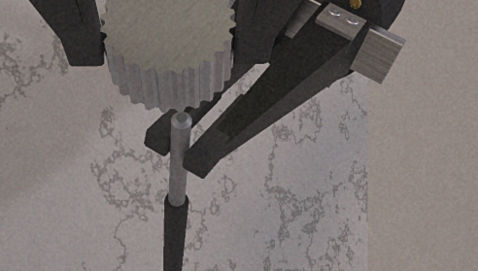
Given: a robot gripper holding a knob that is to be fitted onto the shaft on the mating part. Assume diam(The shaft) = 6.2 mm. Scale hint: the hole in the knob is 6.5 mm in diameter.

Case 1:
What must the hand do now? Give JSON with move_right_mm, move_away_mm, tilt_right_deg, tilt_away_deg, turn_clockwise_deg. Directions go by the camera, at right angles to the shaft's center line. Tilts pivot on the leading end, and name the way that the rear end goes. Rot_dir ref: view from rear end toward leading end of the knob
{"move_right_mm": 3.6, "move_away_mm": 0.0, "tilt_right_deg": 4, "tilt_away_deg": -1, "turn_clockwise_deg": 0}
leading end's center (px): (170, 62)
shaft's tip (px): (181, 117)
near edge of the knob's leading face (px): (168, 108)
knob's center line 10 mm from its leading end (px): (168, 34)
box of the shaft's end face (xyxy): [176, 113, 187, 122]
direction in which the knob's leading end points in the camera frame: [0.00, 0.46, 0.89]
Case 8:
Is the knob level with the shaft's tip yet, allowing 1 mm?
no
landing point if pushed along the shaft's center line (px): (169, 117)
